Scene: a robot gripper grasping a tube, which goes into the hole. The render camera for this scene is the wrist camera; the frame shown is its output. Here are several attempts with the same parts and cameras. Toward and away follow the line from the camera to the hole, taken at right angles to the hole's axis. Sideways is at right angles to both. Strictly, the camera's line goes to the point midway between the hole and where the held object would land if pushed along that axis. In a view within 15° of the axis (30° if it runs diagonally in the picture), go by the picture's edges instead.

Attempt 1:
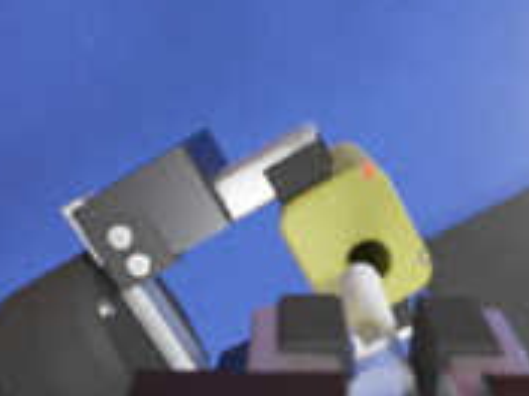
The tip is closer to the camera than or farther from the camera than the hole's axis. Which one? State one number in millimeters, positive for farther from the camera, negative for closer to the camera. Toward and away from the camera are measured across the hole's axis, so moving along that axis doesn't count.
1.4

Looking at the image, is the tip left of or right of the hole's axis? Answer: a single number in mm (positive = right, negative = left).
-3.9
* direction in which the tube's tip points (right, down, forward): [0.02, -0.28, 0.96]

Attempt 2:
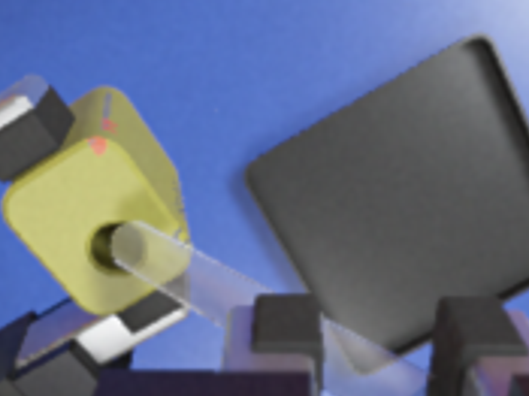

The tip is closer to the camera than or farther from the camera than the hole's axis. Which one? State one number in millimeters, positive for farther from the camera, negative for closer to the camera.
-4.2

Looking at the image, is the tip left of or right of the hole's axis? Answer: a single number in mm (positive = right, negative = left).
2.7
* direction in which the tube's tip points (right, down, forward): [-0.70, -0.38, 0.61]

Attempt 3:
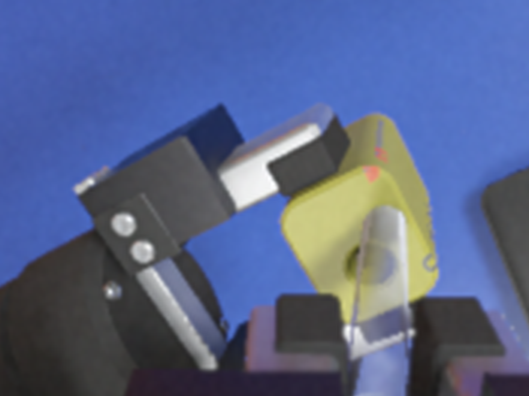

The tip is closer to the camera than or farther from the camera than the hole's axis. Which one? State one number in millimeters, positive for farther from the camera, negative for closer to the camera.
-10.4

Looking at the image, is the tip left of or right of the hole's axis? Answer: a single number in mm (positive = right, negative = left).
2.5
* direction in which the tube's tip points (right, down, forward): [0.10, -0.49, 0.87]
